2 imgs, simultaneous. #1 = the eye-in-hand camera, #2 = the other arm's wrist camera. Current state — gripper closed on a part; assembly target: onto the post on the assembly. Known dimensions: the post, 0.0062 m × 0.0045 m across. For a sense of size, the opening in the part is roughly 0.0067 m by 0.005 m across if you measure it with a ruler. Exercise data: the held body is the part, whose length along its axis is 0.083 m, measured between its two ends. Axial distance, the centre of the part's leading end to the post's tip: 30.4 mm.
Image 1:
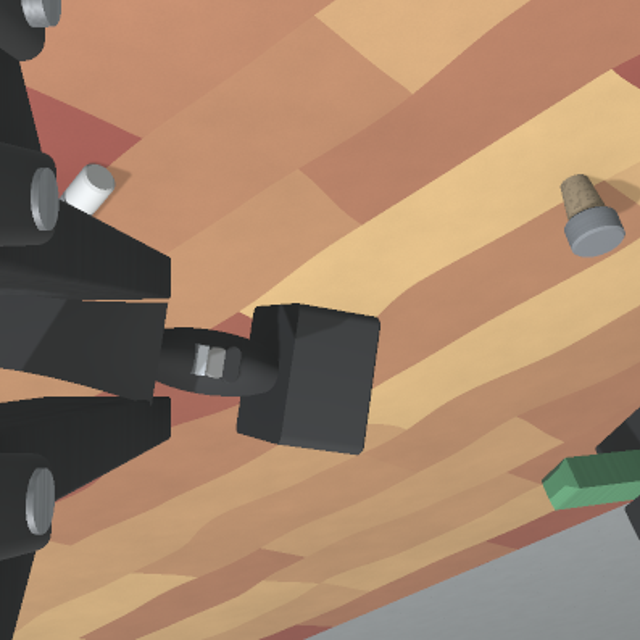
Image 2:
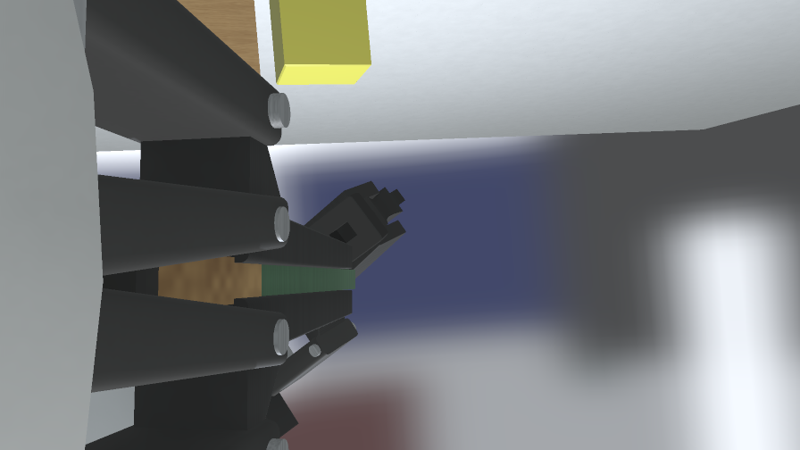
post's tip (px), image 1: [553, 484]
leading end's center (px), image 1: [344, 383]
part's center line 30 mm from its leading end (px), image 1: [100, 345]
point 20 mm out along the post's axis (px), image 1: [425, 500]
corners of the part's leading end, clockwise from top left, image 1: [328, 319], [382, 317], [363, 456], [310, 442]
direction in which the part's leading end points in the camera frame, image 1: [0.94, 0.18, 0.30]
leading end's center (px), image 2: [343, 234]
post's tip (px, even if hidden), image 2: [343, 279]
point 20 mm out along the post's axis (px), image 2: [362, 279]
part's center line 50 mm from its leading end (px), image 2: [376, 212]
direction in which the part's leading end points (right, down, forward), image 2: [-0.15, 0.15, -0.98]
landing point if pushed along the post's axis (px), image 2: [311, 226]
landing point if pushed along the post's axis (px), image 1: [544, 370]
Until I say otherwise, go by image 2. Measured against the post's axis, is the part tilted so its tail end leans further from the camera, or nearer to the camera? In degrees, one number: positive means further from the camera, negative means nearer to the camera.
2
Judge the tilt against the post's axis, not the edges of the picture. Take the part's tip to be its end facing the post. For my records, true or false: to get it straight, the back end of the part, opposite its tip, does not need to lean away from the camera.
True
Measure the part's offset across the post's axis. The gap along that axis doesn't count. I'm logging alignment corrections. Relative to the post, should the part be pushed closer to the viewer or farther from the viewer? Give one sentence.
It should be pushed closer to the viewer.
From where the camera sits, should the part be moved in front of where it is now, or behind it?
in front
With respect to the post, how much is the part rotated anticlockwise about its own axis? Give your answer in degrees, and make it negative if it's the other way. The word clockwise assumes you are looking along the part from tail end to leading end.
-35
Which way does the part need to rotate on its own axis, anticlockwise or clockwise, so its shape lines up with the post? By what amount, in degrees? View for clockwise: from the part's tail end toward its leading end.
anticlockwise, 35°
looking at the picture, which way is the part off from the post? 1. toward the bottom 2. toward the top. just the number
2
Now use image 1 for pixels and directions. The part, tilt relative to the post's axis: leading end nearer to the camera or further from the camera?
nearer
